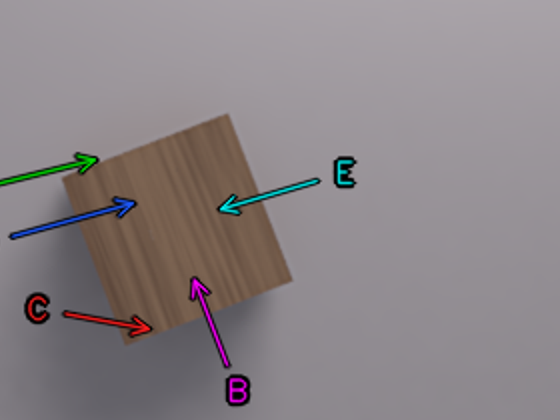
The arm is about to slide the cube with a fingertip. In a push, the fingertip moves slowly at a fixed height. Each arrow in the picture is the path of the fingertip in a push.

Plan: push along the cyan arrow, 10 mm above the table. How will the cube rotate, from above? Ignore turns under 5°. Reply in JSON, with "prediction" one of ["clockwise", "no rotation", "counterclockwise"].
{"prediction": "no rotation"}
